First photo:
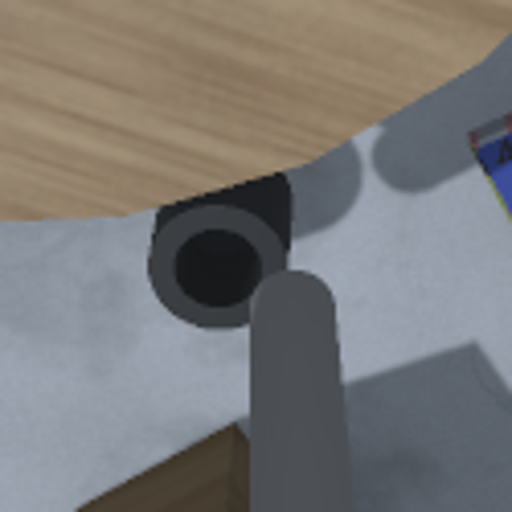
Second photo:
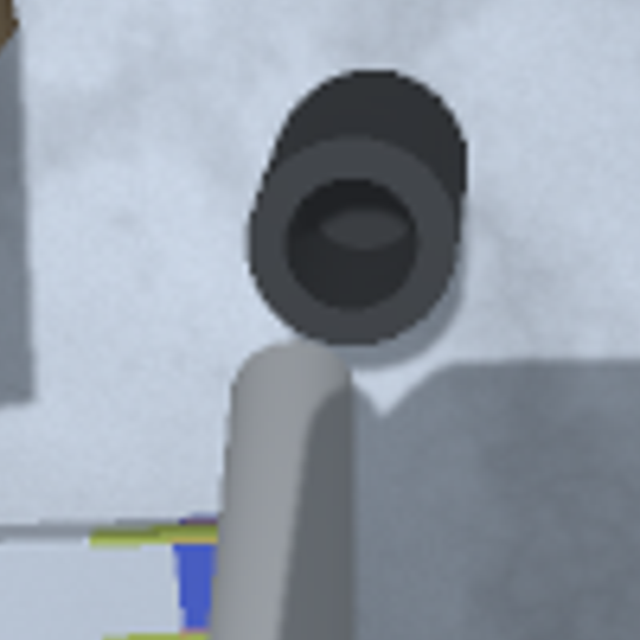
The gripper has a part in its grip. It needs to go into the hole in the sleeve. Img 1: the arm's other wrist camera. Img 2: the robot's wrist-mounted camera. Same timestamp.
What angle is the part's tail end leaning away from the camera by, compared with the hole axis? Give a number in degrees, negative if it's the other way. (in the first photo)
-6.4

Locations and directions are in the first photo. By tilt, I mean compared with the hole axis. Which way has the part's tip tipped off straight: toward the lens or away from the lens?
Away from the lens, by 6.4°.

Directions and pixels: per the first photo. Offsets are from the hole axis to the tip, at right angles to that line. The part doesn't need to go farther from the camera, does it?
Yes, it does.

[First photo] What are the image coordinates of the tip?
(292, 309)

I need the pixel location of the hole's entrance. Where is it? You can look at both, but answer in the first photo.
(217, 268)

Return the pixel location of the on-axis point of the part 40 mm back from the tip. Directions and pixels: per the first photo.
(300, 468)

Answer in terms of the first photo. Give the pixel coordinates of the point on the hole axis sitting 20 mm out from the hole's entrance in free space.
(206, 353)

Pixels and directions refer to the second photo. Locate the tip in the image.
(293, 398)

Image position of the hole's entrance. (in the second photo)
(351, 245)

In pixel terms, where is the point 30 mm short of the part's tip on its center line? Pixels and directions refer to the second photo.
(281, 615)

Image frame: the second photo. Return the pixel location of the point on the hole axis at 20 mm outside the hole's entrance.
(327, 343)

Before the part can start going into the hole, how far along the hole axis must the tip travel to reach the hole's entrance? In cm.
1.02 cm

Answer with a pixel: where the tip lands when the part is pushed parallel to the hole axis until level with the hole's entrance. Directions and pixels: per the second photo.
(306, 347)

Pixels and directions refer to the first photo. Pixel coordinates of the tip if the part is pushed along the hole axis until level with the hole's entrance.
(295, 268)
